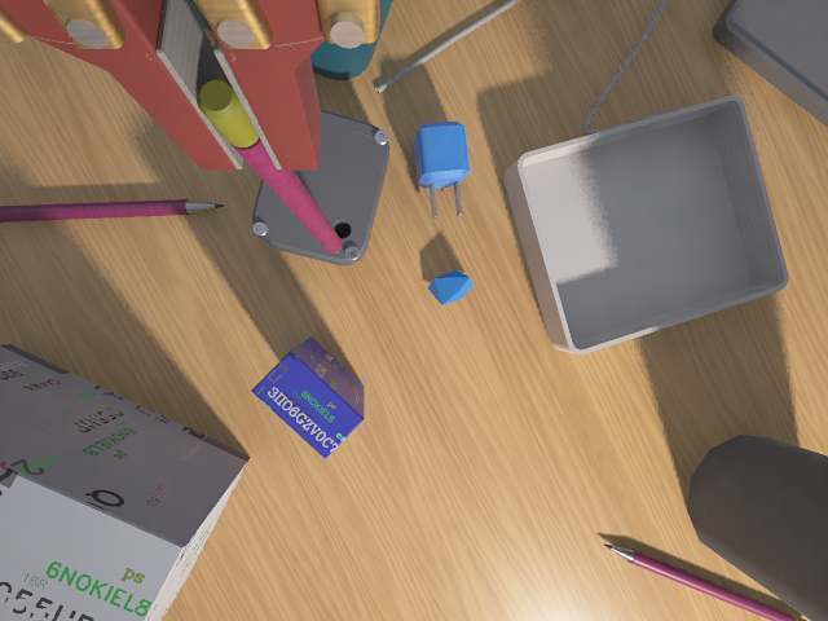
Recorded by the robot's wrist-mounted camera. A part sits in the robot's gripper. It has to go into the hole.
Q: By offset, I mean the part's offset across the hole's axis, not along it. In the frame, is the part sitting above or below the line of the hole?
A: Below
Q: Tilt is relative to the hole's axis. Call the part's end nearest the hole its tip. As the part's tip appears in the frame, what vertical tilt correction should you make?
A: Tip tilted up
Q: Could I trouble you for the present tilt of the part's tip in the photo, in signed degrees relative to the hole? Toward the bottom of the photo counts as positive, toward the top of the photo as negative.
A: +5°
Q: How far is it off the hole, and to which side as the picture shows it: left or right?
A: 0.9 mm to the left
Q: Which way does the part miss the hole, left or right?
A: left
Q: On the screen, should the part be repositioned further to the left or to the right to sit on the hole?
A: It should be repositioned further to the right.
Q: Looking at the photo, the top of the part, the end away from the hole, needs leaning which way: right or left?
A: right
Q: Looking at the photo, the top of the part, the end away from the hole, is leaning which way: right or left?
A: left
